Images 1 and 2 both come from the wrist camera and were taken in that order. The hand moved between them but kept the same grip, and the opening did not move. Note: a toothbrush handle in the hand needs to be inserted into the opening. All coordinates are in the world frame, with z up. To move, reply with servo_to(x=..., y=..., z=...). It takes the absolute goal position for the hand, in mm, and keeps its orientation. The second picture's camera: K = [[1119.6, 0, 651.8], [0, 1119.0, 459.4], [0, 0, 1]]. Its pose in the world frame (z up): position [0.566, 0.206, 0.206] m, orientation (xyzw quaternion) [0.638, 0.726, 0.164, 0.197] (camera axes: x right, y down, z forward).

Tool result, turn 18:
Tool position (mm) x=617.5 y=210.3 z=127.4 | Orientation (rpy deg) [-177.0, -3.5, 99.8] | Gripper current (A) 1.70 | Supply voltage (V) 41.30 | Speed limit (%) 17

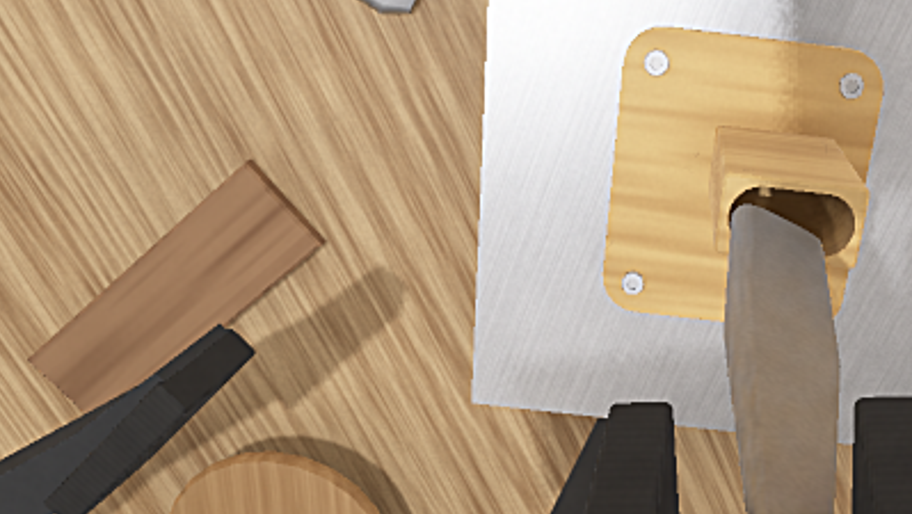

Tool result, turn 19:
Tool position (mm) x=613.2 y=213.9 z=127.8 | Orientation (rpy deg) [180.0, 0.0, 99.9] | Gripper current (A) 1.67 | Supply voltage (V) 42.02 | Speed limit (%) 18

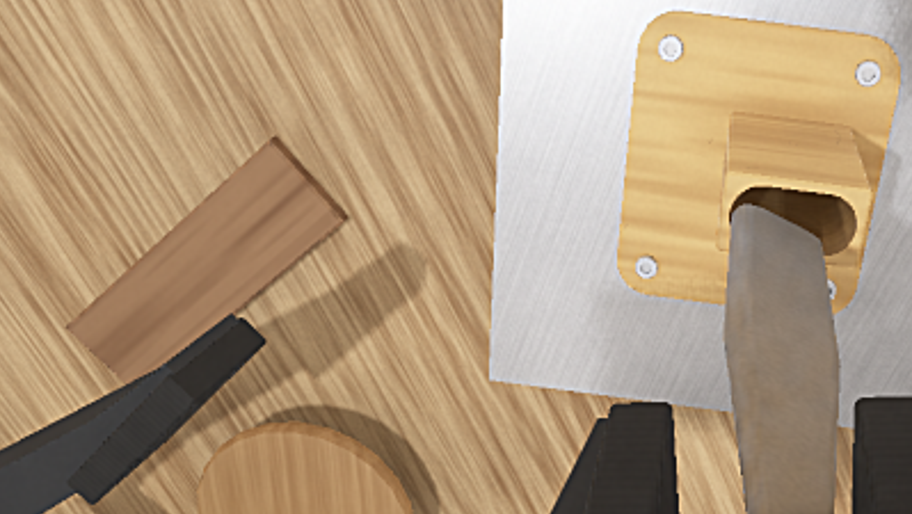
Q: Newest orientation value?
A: [180.0, 0.0, 99.9]

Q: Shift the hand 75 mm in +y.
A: servo_to(x=613.2, y=288.9, z=127.8)

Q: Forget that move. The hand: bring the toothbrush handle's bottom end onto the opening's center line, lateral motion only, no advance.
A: servo_to(x=613.2, y=216.2, z=127.8)

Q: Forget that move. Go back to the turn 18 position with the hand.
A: servo_to(x=617.5, y=210.3, z=127.4)
